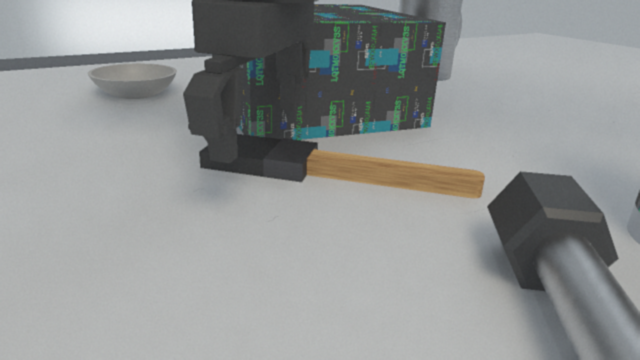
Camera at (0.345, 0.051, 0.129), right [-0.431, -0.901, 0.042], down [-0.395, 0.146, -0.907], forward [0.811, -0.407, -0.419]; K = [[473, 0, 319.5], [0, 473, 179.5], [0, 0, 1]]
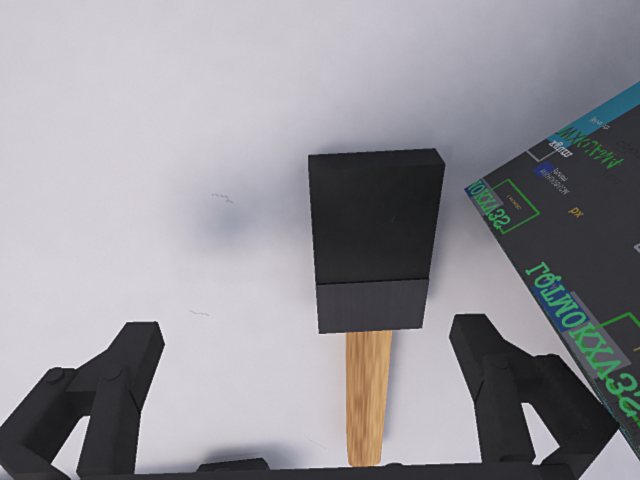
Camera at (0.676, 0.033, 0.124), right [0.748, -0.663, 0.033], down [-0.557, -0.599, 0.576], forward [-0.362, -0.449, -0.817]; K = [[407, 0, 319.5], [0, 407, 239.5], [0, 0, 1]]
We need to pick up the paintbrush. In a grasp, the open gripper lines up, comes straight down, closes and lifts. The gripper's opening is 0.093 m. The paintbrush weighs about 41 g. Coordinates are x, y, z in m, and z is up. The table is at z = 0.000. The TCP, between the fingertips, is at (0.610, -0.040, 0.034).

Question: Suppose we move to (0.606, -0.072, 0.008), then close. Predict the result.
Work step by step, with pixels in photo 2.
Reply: Open fingertips: (238, 326) and (463, 321)
Their height above the table: 0.008 m
Way in: clear.
The fingers overlap it by 0.005 m from their tips.
Width at the pads: 0.041 m
Once gripped, the pads press on it head-on.
Weight: about 41 g
Center of mass: (367, 324), 0.004 m horizontally from the middle of where it's gripped
The pads can hold that.
Answer: It's held firmly, and lifts cleanly.
